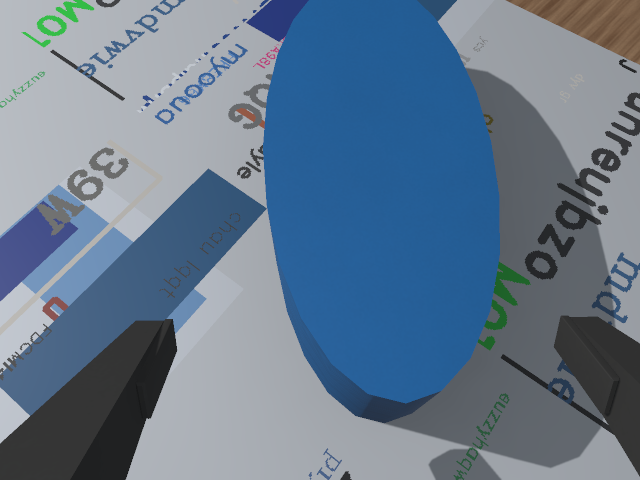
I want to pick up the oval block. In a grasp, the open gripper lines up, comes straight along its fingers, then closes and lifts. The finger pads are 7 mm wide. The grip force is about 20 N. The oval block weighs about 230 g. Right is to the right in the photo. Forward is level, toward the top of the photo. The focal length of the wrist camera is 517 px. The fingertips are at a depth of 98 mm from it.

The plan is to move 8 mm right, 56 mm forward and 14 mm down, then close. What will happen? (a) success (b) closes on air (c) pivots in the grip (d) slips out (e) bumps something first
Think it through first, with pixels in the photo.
Open fingertips: (244, 136) and (520, 135)
Their height above the table: 45 mm
Way in: clear.
Between the pads: nothing. They close 5 mm to the side of it.
Answer: b
